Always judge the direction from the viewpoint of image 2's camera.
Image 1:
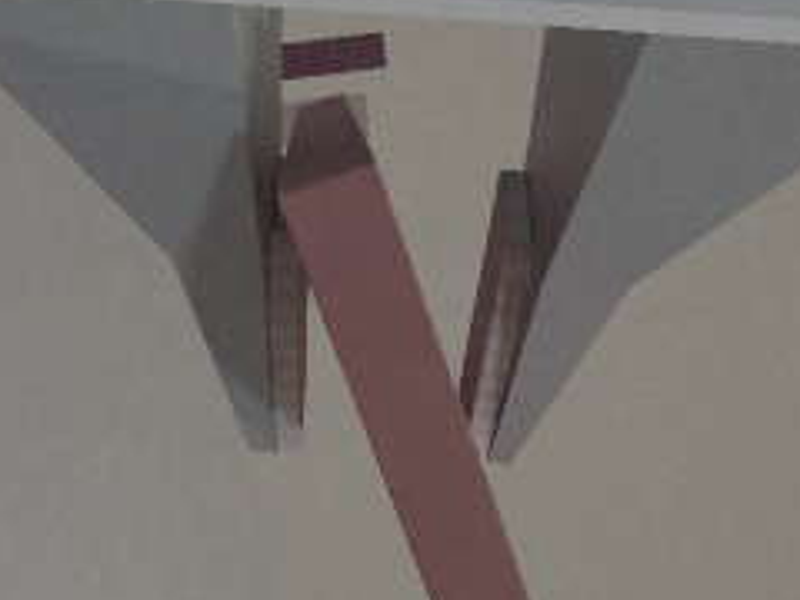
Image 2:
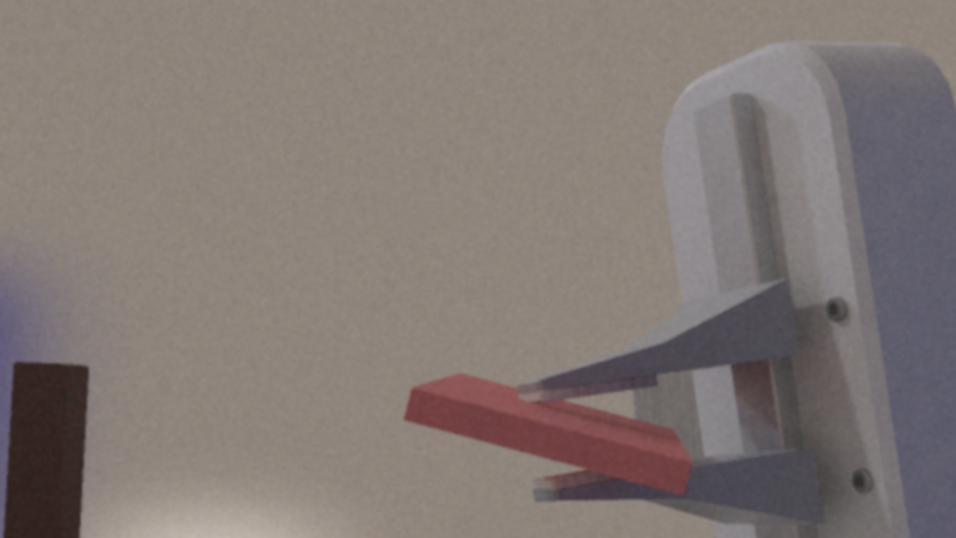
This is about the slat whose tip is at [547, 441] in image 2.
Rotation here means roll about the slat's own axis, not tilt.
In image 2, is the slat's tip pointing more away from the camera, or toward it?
toward
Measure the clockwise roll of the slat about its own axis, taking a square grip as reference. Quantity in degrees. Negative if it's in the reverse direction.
23
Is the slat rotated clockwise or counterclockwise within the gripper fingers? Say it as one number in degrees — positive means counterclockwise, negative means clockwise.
-23
